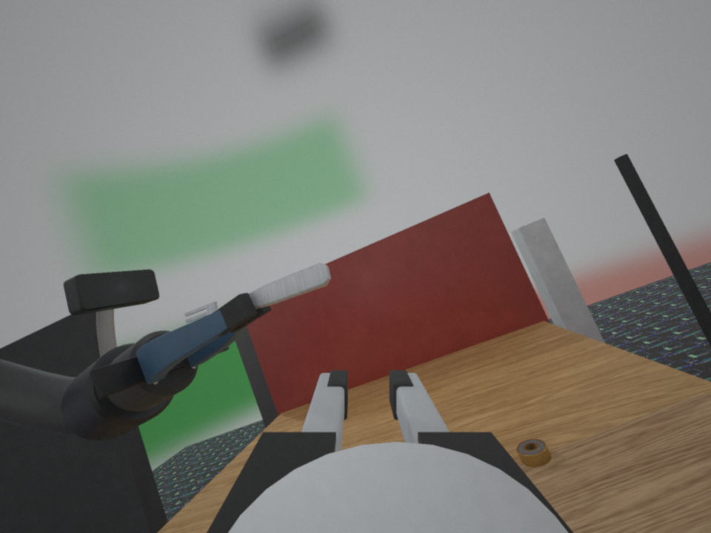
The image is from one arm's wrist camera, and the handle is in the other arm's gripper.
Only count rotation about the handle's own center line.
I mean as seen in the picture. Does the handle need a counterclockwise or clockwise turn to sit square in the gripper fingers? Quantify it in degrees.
8.6 degrees counterclockwise
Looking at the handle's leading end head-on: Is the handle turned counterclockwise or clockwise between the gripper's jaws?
clockwise
